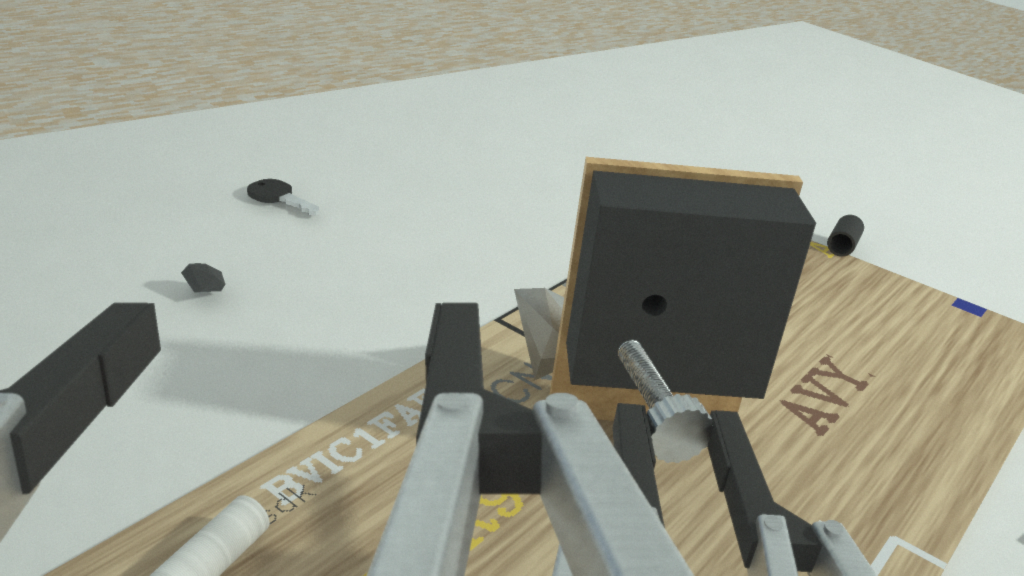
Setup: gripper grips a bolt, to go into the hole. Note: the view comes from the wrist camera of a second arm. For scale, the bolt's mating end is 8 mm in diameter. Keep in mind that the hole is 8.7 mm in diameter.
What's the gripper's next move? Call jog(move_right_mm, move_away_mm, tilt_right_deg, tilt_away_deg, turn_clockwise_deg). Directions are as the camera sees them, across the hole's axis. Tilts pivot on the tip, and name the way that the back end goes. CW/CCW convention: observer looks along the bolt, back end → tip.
jog(11.4, 3.3, -13, -4, 0)
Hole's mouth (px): [654, 305]
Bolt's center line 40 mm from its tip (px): [677, 429]
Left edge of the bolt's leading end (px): [618, 354]
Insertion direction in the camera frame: [-0.01, -0.51, 0.86]
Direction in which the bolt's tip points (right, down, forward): [-0.24, -0.51, 0.83]
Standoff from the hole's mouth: 26.9 mm
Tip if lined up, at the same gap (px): [666, 350]
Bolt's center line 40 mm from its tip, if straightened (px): [646, 430]
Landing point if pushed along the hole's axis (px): [619, 305]
